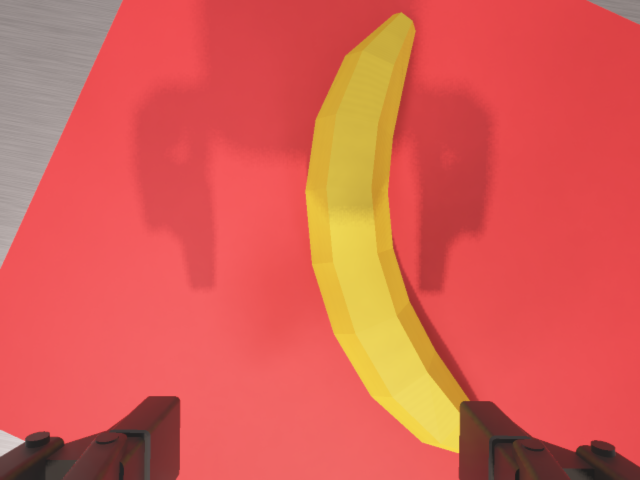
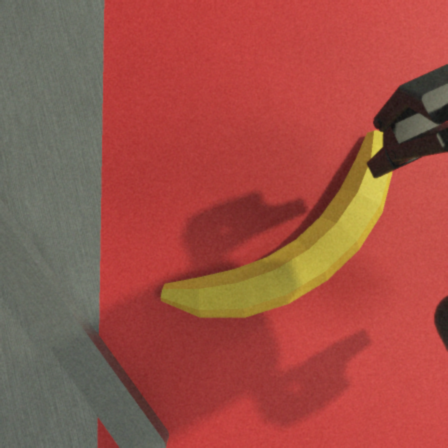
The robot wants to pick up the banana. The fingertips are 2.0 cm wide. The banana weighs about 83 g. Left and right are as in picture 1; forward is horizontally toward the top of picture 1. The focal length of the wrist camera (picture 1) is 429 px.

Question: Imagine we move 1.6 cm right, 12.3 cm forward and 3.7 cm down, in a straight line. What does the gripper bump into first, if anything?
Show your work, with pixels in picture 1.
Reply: Path of the gripper's tip: (319, 438) to (363, 57)
Height above the table: 5.3 cm to 1.6 cm
Nothing is in the way.
Answer: Nothing
